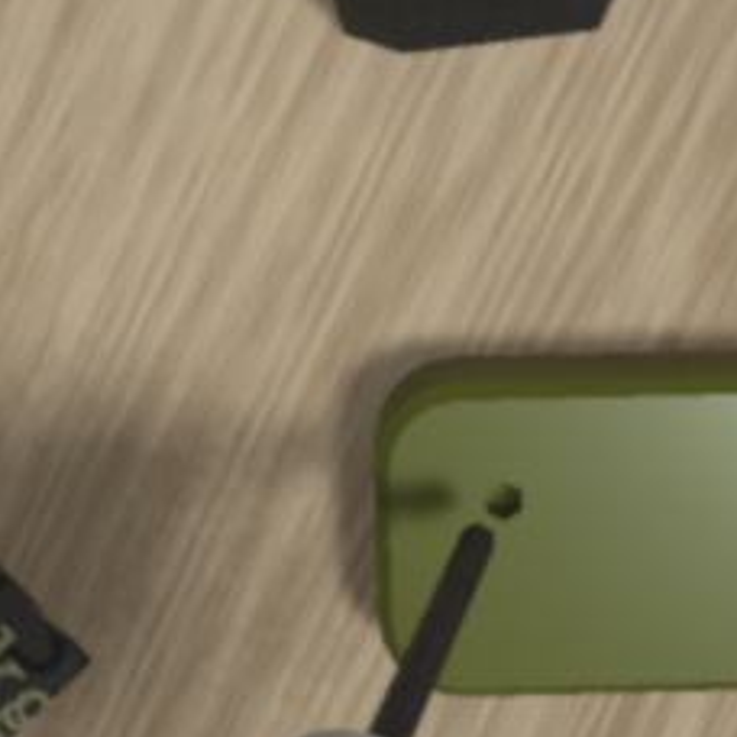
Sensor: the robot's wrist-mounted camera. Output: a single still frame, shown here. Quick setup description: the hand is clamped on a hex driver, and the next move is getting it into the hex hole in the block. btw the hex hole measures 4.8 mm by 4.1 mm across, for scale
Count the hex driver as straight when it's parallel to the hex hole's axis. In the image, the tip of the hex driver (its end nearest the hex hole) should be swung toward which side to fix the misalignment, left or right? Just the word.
left
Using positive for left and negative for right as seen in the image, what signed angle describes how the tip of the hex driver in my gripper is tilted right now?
-17°
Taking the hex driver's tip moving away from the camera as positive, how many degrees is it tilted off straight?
-8°
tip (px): (479, 537)
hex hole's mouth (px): (503, 501)
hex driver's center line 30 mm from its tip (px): (408, 693)
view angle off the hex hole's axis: 17°
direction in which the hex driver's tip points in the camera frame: [0.26, -0.22, 0.94]
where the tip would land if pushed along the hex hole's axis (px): (474, 509)
